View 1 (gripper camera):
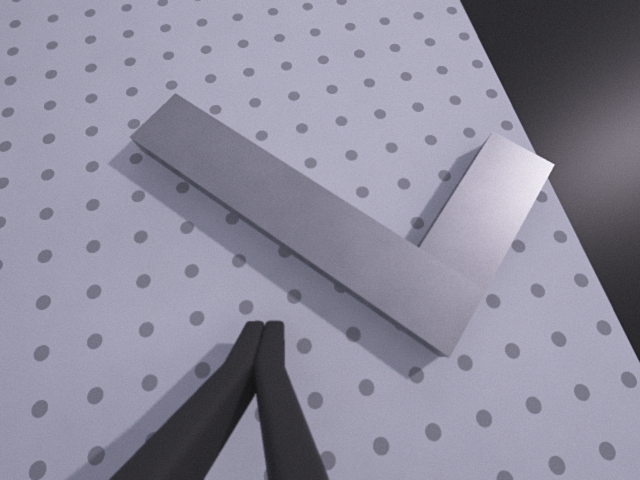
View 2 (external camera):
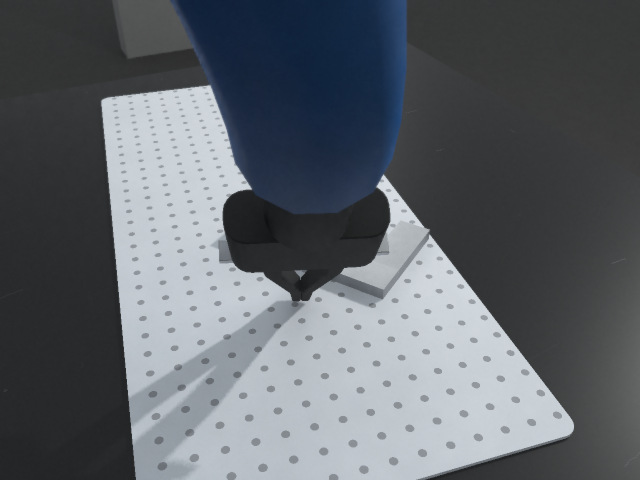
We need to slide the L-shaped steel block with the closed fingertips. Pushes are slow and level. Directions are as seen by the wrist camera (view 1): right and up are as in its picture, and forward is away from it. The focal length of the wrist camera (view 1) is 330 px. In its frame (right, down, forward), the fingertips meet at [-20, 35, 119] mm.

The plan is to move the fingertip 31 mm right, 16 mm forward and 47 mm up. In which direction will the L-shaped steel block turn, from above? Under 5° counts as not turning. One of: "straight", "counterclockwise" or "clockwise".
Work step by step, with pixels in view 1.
The push goes from [265, 337] to [347, 210].
In view 1, it goes mostly up.
The center of mass is at [351, 212].
The push's line passes through the center of mass.
Pushing up, through the center of mass, slides it with almost no turn.
Answer: straight

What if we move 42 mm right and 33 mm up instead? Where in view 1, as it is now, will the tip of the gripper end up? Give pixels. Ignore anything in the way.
[381, 246]

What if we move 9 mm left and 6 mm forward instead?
[245, 333]

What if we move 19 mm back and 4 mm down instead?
[254, 370]
